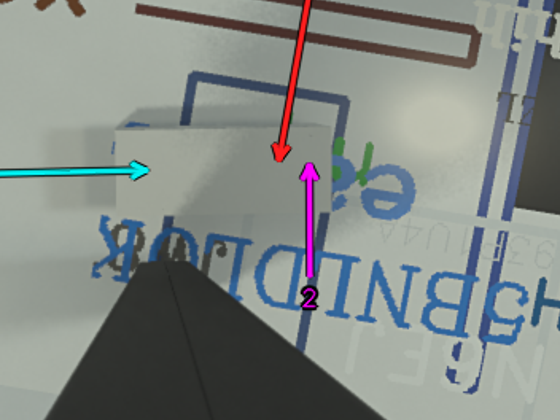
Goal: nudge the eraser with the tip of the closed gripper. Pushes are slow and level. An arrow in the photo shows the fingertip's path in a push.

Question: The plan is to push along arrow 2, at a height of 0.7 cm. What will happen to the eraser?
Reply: It slides, and turns counterclockwise by about 30° (seen from above).
